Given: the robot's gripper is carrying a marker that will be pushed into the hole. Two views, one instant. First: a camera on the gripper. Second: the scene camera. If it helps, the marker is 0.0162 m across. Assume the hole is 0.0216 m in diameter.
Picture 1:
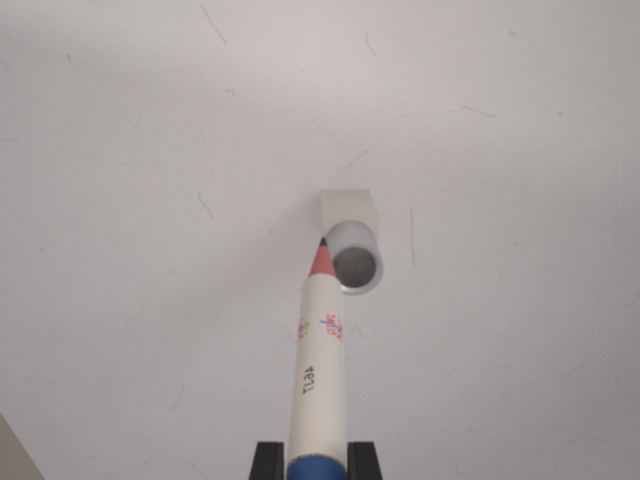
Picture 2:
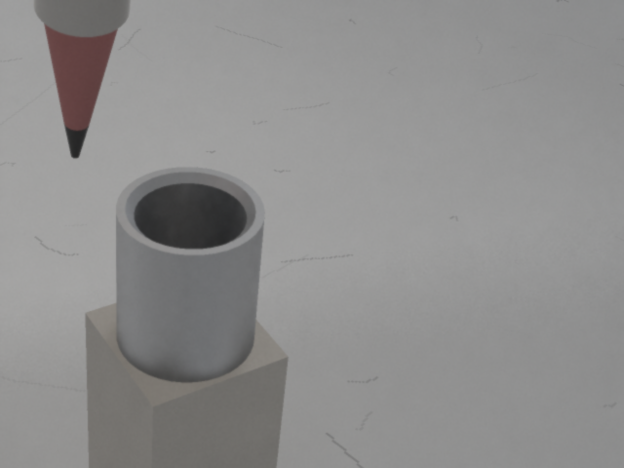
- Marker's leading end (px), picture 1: (323, 238)
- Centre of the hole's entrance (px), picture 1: (354, 270)
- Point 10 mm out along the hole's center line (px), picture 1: (356, 279)
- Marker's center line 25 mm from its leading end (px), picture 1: (322, 272)
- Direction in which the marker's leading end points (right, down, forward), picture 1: [0.03, -0.56, 0.83]
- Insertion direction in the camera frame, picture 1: [0.00, -0.38, 0.92]
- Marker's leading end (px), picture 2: (75, 155)
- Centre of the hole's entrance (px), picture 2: (190, 209)
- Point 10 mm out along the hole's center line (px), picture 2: (192, 165)
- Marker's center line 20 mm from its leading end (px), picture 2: (78, 77)
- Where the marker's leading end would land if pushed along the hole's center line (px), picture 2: (75, 177)
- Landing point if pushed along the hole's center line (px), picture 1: (323, 234)

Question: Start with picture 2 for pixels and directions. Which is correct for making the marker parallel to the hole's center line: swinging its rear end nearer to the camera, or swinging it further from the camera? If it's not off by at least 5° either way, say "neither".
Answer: Further

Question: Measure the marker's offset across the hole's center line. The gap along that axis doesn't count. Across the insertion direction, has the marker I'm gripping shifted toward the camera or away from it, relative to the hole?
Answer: It has shifted away from the camera.

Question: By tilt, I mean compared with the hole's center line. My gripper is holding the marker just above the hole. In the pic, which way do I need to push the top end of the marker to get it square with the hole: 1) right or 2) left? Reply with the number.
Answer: 2

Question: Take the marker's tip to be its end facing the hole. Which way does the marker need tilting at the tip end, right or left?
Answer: Right

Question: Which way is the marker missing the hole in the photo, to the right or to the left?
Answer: It's missing it to the left.

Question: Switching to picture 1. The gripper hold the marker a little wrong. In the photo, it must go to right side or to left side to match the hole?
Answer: Right side
